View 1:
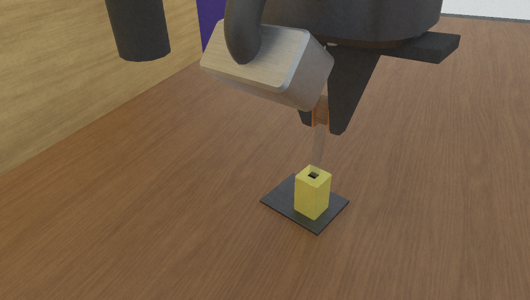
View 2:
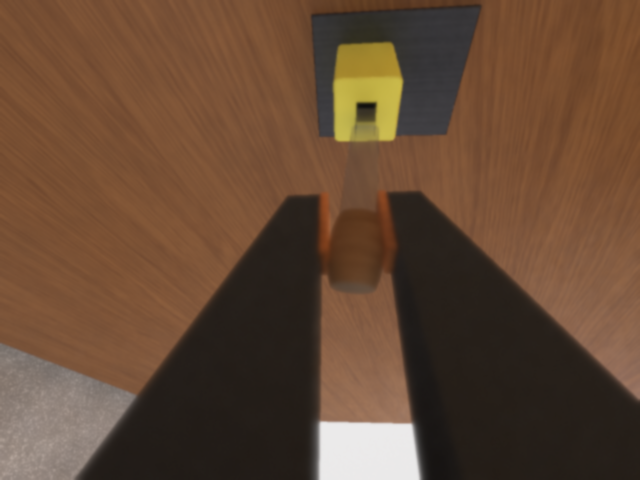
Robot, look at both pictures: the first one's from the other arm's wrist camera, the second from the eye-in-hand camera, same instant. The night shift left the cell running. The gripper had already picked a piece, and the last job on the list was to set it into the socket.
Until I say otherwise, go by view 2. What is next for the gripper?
Tilt the piece's back end 3 deg right, pivoting on its tip. Move the piece 1.3 mm to the near side. Then slide it straight in.

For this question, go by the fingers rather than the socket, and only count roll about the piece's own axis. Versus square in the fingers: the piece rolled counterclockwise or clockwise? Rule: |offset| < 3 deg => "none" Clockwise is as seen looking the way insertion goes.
none
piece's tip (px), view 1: (314, 173)
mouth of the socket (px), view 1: (313, 175)
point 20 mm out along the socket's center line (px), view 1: (315, 150)
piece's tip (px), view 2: (366, 117)
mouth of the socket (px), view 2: (366, 112)
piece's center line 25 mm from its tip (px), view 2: (362, 168)
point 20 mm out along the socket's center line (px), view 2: (368, 151)
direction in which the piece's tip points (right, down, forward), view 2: [0.14, -0.74, 0.66]
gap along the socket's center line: 0.3 mm
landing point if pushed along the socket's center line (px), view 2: (366, 116)
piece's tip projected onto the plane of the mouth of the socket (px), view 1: (314, 174)
